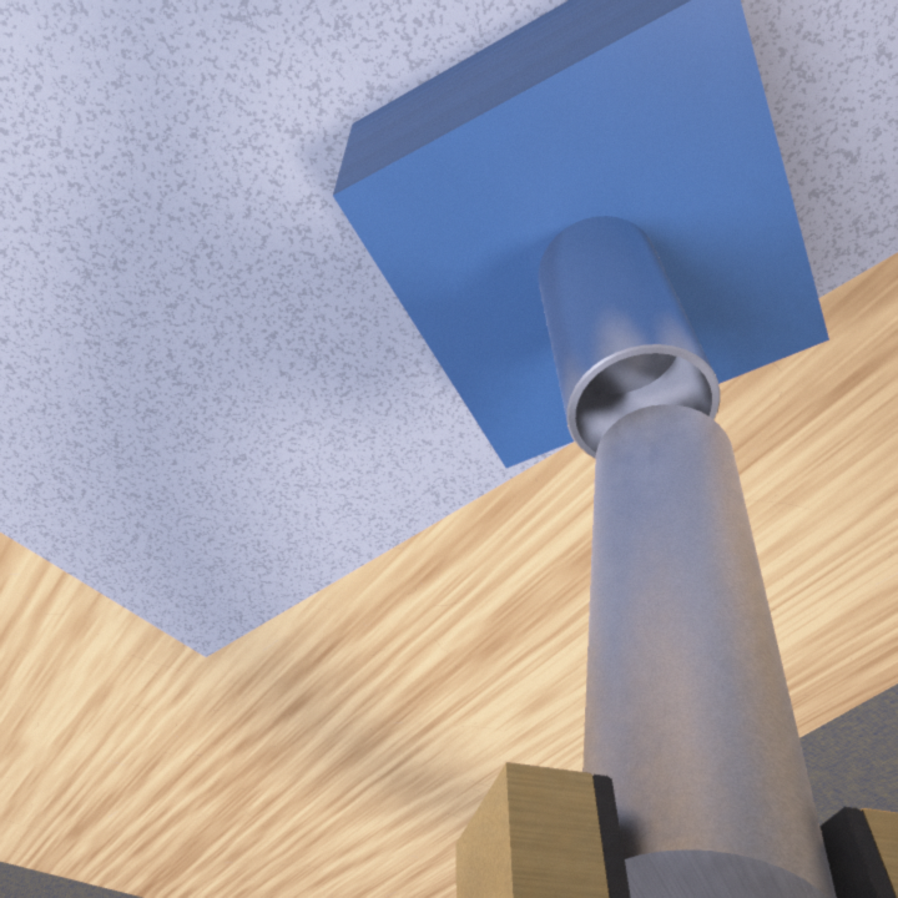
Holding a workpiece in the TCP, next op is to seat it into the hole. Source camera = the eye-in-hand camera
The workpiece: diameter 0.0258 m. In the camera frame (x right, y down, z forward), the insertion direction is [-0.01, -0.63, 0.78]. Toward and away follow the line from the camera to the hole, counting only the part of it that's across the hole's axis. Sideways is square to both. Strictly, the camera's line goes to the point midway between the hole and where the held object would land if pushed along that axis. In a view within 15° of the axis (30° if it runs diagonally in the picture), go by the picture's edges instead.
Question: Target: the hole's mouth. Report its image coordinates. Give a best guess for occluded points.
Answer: [643, 410]
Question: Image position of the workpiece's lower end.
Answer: [663, 463]
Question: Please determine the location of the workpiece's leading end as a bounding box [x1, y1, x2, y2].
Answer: [595, 404, 733, 517]
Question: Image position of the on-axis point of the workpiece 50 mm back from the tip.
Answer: [680, 656]
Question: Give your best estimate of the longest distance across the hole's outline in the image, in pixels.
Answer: 139 px
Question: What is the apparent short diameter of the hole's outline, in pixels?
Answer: 106 px
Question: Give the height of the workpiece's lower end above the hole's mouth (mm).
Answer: 11 mm
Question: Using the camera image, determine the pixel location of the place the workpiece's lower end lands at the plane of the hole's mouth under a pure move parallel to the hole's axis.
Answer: [652, 429]
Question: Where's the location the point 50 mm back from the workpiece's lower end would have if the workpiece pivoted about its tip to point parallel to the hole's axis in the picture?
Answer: [739, 687]
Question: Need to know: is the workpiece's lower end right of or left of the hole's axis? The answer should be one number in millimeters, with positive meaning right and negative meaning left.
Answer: 0
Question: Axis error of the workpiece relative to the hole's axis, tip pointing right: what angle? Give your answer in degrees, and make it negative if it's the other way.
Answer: 7.1
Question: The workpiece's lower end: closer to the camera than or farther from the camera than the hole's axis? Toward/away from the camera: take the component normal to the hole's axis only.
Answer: Farther
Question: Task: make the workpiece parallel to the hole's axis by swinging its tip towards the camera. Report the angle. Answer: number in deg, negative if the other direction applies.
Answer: 10.3
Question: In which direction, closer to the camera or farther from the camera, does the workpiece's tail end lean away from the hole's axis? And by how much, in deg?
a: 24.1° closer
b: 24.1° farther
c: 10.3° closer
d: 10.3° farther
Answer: c
